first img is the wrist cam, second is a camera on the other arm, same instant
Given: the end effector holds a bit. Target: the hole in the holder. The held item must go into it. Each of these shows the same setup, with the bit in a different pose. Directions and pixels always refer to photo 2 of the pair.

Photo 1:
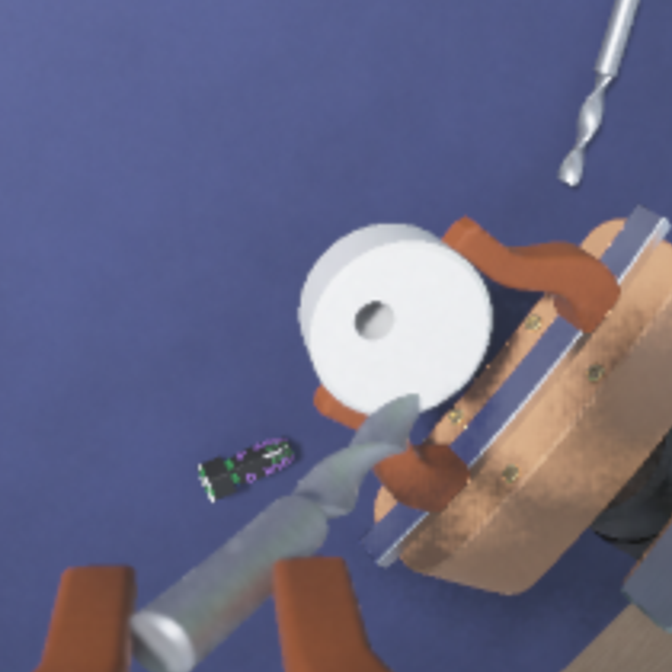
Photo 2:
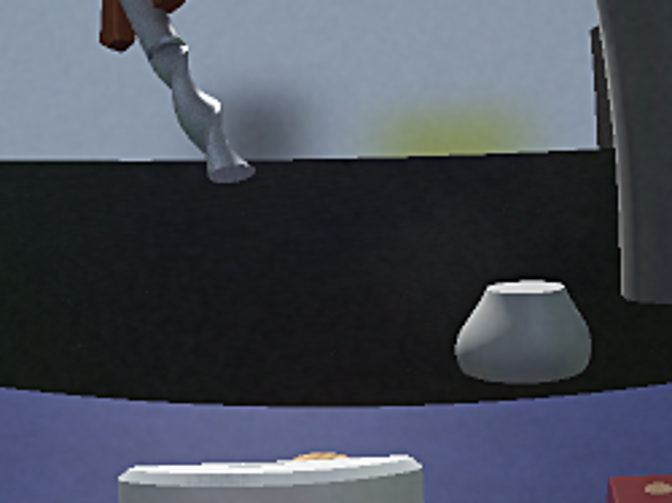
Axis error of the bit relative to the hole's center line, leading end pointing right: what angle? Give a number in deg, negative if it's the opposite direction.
18.6

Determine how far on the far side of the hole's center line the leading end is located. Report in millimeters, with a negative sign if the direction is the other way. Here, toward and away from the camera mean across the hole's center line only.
2.9

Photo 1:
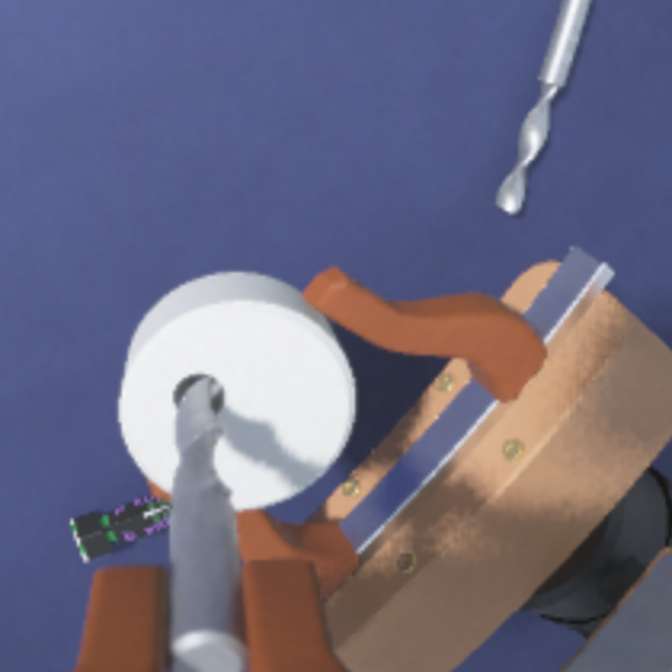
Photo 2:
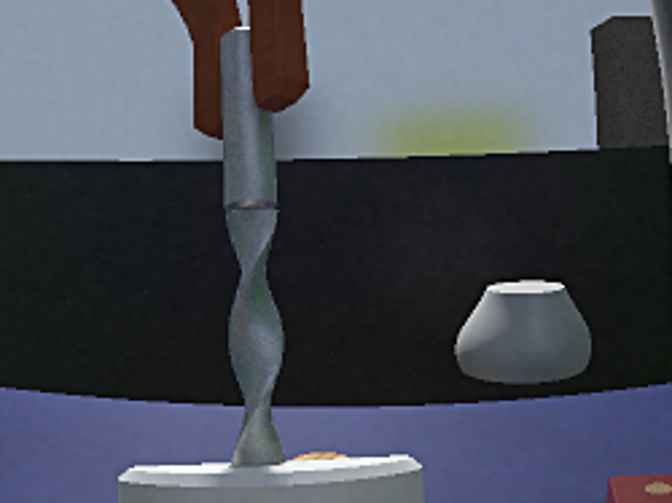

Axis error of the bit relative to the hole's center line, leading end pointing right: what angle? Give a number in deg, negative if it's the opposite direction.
0.0

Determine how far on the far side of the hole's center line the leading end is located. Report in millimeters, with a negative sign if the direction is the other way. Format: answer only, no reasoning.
0.0
